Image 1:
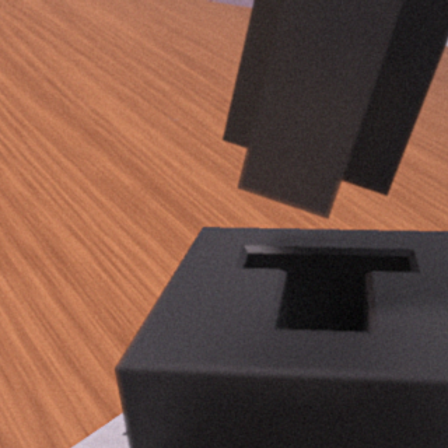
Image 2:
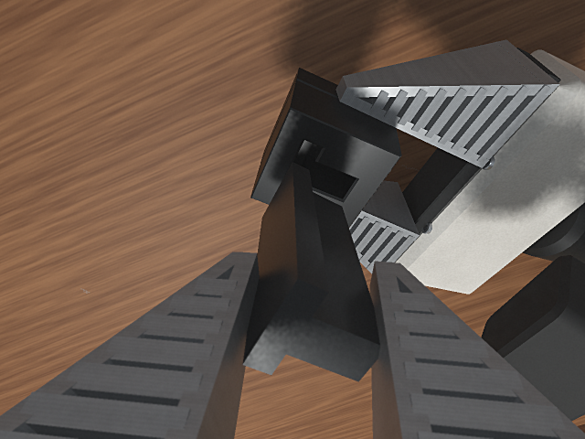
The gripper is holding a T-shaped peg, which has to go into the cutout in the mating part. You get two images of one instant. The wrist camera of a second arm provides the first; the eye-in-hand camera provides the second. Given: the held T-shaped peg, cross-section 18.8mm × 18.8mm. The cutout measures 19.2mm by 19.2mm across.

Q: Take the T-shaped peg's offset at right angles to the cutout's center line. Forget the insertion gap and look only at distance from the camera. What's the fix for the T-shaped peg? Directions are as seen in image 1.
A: Move it toward the camera.
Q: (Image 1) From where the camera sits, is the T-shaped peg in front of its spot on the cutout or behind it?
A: behind
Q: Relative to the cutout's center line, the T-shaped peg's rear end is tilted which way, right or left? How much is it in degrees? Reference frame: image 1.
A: right, 16.8°
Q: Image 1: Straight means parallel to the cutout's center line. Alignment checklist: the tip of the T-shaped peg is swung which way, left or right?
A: left
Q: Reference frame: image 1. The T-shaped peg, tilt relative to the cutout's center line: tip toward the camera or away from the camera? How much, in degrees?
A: away, 0.7°
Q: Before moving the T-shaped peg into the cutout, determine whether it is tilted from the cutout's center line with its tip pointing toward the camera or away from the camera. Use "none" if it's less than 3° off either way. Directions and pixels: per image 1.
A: none
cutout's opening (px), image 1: (325, 283)
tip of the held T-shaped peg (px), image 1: (298, 177)
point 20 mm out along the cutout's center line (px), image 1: (330, 78)
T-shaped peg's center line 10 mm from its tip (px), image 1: (329, 74)
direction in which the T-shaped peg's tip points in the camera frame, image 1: [-0.27, 0.82, 0.51]
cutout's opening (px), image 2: (320, 178)
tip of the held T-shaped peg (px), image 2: (306, 204)
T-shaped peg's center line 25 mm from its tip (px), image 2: (311, 249)
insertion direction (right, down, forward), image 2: [0.10, -0.66, 0.74]
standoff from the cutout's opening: 10.4 mm
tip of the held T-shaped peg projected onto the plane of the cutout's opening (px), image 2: (308, 182)
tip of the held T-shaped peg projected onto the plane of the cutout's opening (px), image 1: (298, 272)
